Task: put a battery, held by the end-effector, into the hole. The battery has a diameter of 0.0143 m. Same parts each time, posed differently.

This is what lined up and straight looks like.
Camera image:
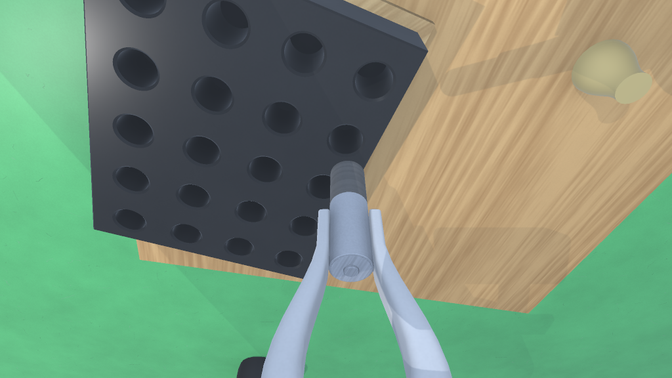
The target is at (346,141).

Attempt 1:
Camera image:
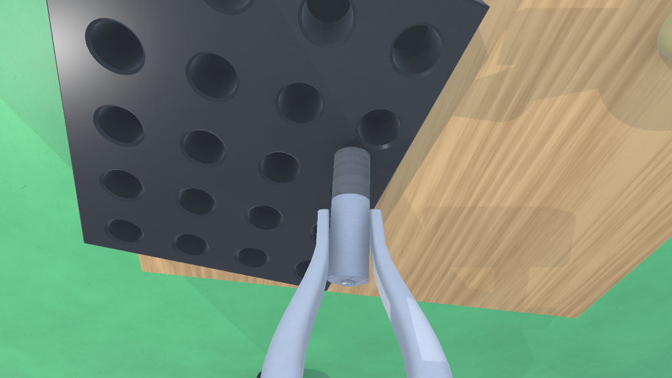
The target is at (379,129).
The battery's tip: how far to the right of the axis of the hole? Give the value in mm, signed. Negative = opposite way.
-11.7

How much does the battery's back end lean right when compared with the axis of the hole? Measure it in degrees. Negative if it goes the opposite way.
-6

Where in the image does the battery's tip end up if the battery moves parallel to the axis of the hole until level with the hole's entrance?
(352,152)

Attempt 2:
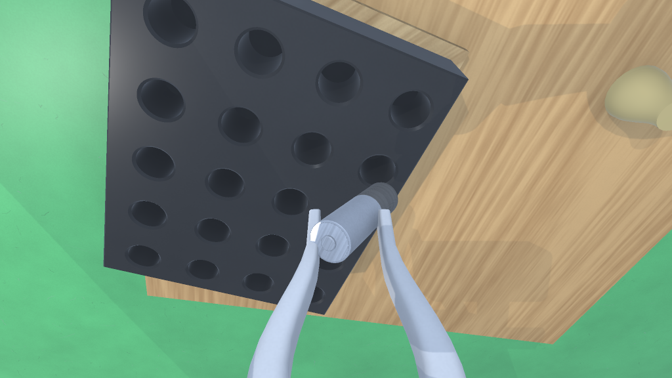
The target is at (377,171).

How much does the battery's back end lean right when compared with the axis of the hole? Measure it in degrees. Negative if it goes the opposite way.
-22

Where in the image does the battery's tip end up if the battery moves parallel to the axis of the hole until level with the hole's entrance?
(378,178)

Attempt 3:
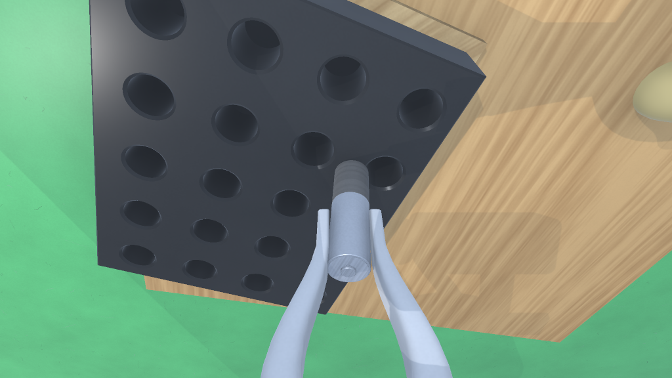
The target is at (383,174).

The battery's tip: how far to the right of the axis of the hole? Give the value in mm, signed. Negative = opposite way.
-13.5

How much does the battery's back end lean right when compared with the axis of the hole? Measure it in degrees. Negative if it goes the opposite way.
-3

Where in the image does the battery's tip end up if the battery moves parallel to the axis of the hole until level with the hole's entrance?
(351,172)

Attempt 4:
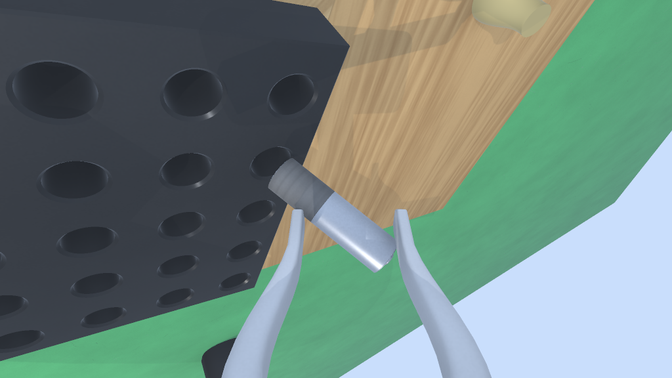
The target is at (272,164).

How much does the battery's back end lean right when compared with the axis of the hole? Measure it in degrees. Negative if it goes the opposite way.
+24

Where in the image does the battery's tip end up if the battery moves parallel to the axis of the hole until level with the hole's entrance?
(271,156)

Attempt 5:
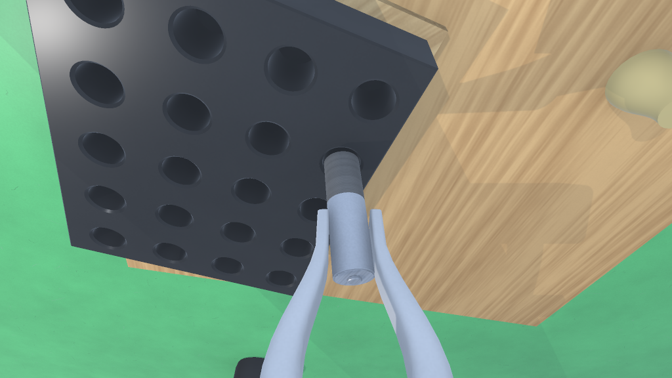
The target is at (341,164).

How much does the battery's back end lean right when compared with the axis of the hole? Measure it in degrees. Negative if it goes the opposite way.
+6

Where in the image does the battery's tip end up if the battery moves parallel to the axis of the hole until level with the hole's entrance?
(341,158)

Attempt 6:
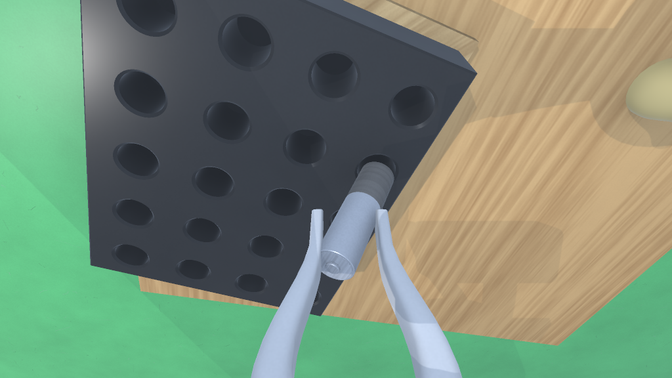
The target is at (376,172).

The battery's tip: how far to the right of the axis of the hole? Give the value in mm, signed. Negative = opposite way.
+0.2

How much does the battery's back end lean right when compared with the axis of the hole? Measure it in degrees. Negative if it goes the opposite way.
-21

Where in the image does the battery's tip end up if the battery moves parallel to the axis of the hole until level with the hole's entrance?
(377,171)
